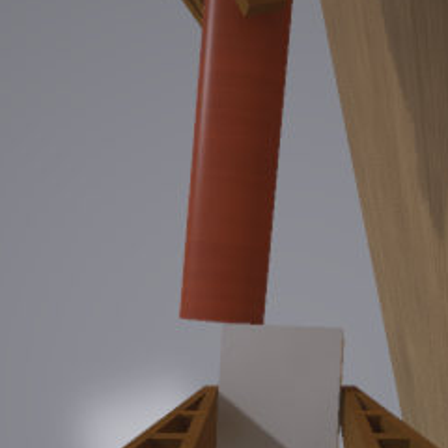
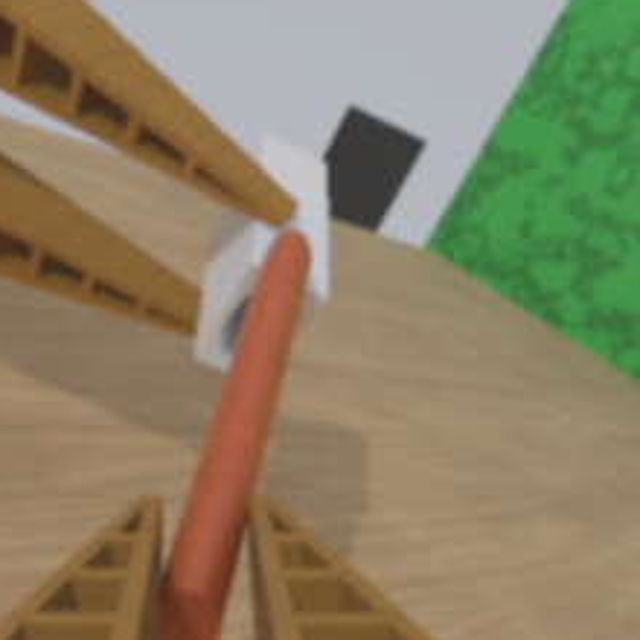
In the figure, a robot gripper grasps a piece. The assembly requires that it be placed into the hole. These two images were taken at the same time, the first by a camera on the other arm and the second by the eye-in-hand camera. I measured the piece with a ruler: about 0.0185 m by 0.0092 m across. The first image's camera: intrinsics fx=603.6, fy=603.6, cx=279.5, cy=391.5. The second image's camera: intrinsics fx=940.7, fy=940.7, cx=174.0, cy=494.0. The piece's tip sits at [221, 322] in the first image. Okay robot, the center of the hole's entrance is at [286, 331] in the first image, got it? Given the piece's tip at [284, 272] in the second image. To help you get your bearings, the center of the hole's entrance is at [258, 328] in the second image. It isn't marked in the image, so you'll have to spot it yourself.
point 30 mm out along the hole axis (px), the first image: [293, 197]
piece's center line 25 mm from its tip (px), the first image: [231, 206]
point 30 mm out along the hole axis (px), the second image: [250, 435]
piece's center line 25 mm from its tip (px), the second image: [260, 357]
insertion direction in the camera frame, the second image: [0.10, -0.73, 0.68]
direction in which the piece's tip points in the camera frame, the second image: [0.23, -0.71, 0.66]
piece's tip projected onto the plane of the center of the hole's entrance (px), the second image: [284, 269]
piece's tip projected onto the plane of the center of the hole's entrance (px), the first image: [221, 327]
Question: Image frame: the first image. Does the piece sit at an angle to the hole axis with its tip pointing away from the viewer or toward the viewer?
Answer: away
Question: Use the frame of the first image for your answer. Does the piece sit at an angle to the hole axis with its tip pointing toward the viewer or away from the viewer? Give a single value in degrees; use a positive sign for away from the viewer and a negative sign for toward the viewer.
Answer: 7
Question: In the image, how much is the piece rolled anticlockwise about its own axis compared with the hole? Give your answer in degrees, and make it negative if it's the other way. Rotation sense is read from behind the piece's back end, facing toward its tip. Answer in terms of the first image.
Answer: 16
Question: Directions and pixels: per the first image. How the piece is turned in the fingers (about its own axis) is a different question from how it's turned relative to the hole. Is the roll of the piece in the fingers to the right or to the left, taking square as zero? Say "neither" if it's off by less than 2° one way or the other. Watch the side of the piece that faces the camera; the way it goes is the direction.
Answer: left
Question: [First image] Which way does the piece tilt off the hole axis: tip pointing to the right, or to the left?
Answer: left
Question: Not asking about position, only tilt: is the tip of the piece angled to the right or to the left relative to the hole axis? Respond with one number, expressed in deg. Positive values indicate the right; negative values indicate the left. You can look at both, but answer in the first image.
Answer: -2
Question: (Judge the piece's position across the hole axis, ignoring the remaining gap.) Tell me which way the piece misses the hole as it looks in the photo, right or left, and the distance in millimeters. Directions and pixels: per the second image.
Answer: Right, 4.3 millimeters
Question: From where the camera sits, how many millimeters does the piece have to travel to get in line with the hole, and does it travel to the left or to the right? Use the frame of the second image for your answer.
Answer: 4.3 mm, to the left
